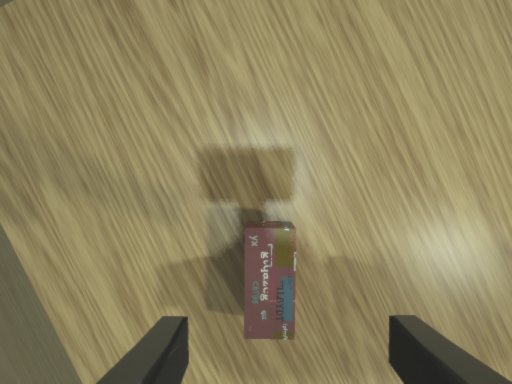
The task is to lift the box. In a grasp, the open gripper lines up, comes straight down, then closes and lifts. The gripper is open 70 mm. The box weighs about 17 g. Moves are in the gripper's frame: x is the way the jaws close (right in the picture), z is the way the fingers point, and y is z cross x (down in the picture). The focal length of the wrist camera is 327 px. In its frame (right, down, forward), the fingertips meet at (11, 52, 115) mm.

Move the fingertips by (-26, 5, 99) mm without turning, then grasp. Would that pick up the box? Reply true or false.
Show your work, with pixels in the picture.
Open fingertips: (181, 272) and (288, 271)
Their height above the table: 17 mm
Way in: a finger hits the box at (292, 291).
Answer: false

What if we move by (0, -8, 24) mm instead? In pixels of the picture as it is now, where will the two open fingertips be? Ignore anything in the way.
(200, 291) and (366, 290)
